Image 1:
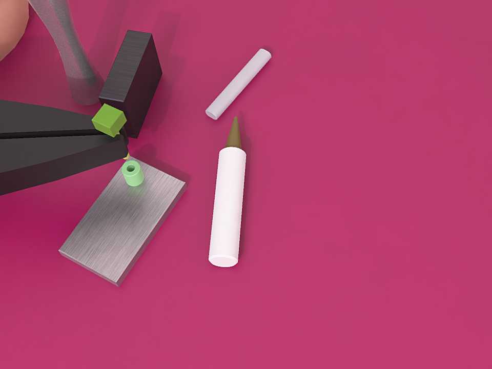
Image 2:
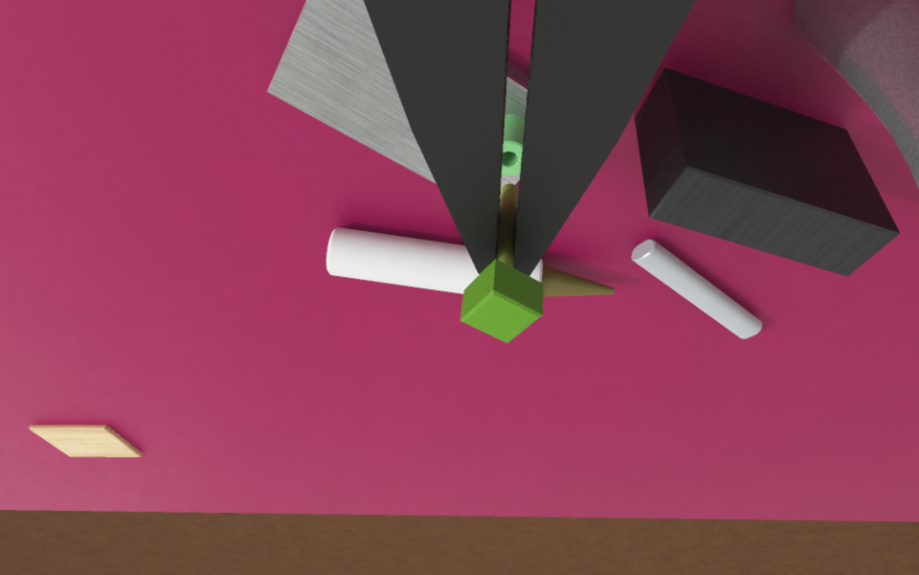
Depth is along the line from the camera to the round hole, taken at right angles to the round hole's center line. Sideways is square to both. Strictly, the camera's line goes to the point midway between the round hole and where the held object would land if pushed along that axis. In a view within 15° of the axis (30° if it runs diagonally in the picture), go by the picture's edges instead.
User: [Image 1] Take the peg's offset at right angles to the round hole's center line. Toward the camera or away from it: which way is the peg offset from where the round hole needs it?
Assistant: Away
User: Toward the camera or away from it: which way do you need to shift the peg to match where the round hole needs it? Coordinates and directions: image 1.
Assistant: Toward
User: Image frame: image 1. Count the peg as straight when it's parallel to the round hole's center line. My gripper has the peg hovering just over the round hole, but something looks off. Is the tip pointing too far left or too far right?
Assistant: Too far right.
